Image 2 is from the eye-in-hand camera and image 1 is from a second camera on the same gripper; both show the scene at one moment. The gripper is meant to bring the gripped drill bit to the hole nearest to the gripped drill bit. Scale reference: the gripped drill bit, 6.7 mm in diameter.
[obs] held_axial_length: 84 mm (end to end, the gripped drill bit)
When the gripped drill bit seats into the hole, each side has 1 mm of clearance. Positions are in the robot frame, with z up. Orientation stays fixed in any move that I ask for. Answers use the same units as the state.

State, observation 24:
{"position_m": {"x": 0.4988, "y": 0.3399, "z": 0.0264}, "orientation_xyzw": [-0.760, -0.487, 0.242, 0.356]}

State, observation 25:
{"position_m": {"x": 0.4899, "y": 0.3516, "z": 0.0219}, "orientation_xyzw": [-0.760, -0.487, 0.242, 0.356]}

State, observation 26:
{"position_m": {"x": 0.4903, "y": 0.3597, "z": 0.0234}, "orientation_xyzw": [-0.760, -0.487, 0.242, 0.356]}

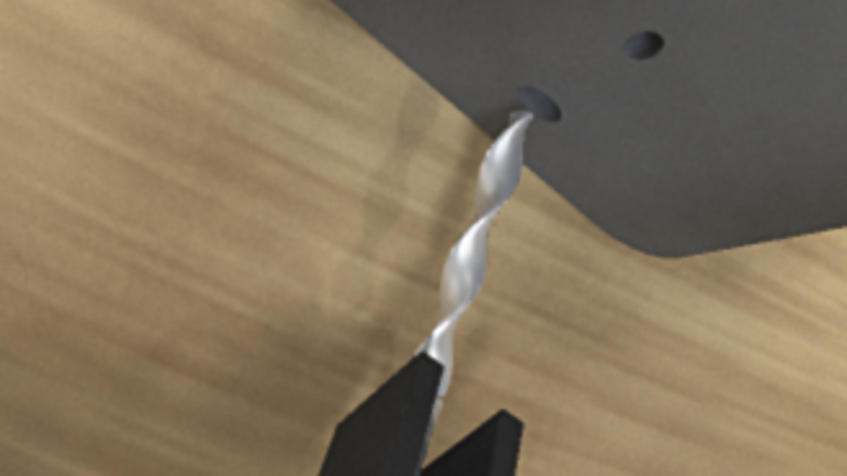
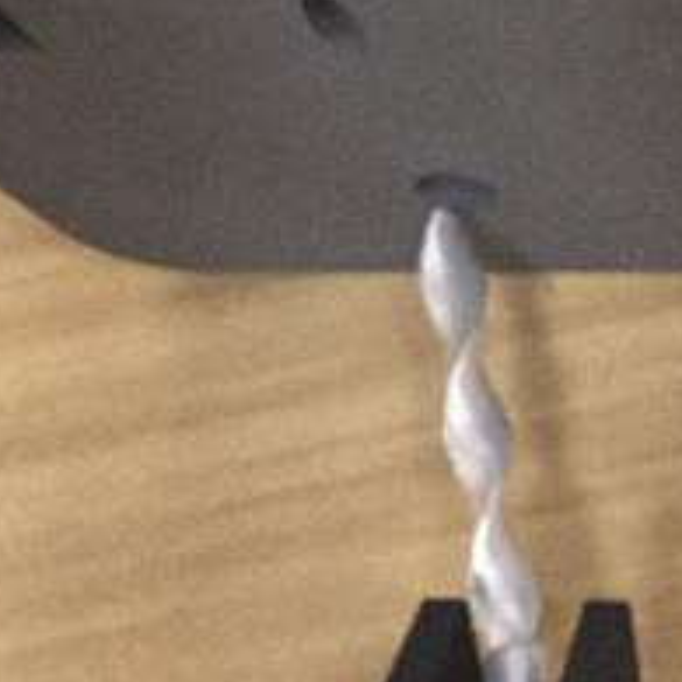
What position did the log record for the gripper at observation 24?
{"x": 0.4988, "y": 0.3399, "z": 0.0264}
